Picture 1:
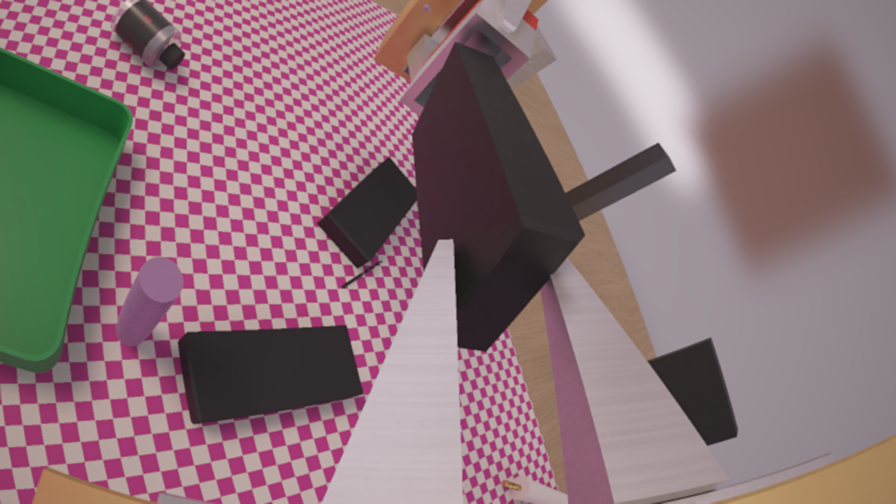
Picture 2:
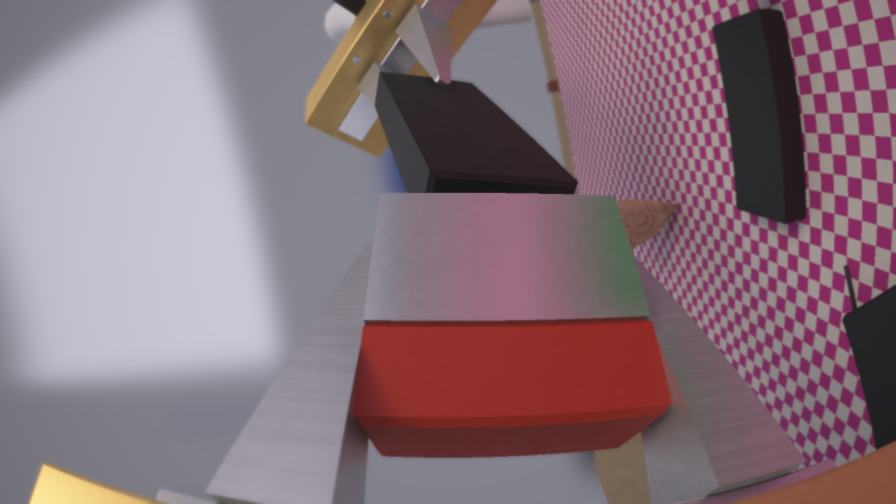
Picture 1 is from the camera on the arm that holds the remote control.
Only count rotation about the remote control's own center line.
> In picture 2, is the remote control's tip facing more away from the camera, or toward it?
Toward
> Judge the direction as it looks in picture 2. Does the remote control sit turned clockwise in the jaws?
No
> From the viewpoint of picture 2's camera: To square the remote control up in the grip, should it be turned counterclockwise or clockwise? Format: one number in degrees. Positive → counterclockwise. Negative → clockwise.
-24
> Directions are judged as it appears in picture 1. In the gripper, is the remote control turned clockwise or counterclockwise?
Clockwise
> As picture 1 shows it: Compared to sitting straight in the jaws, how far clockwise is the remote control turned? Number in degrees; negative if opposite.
24
